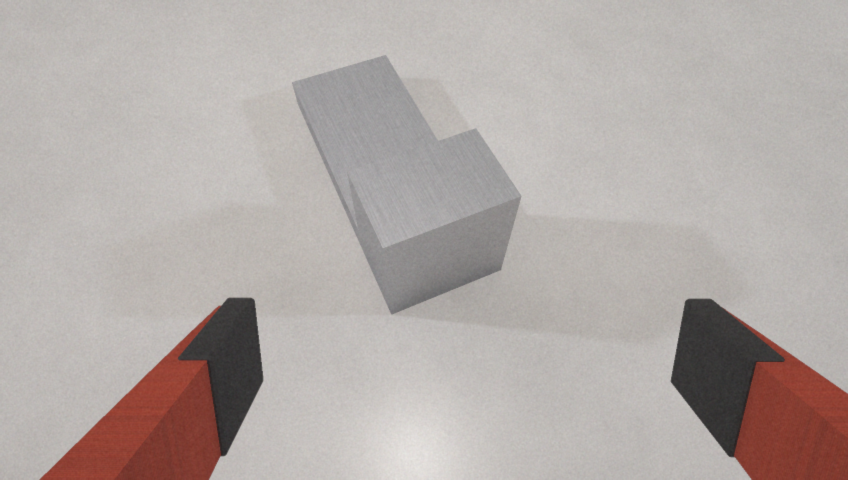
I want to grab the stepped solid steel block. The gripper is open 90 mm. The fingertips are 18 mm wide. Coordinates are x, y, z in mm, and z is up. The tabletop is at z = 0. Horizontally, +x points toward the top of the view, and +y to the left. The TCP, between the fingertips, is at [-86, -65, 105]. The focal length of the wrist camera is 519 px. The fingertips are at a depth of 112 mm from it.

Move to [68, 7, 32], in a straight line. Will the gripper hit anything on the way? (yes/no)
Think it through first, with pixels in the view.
Path of the gripper's tip: [468, 341] to [294, 91]
Height above the table: 105 mm to 32 mm
After 101 mm, a finger hits the stepped solid steel block at [477, 187].
Answer: yes
